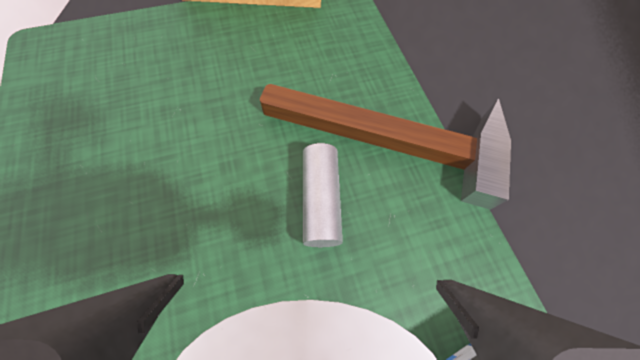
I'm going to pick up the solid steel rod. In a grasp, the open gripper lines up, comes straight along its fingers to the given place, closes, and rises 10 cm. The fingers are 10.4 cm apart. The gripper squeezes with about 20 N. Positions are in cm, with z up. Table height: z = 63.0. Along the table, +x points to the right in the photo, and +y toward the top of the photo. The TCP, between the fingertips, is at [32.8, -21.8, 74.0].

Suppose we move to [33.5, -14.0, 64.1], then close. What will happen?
It's held firmly, and lifts cleanly.
